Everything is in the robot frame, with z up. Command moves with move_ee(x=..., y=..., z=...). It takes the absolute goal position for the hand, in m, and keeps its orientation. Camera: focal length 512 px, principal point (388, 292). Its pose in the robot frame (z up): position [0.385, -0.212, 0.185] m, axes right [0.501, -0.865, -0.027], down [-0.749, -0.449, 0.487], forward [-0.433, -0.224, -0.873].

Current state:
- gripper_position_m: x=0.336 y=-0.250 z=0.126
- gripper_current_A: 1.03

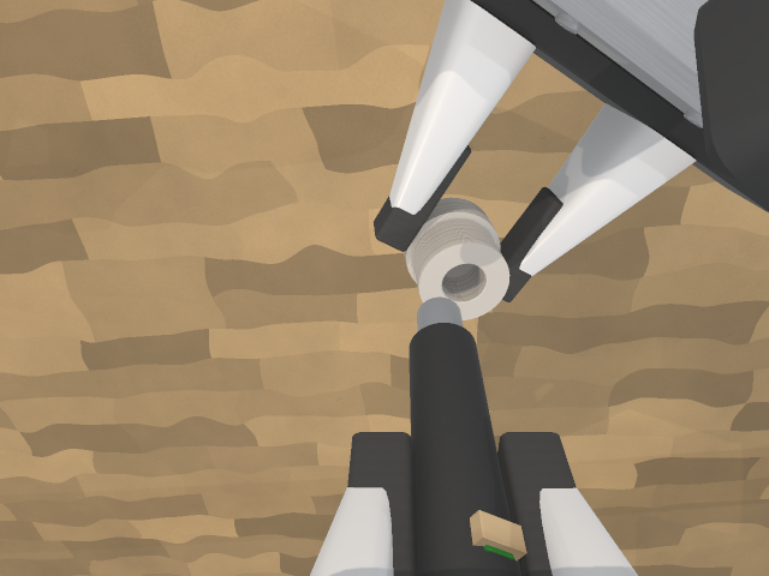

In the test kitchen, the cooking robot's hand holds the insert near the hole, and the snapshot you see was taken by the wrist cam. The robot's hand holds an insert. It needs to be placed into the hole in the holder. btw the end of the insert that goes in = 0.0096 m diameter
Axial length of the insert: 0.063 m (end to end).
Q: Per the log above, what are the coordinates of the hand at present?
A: x=0.336 y=-0.250 z=0.126
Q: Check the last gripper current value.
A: 1.03 A
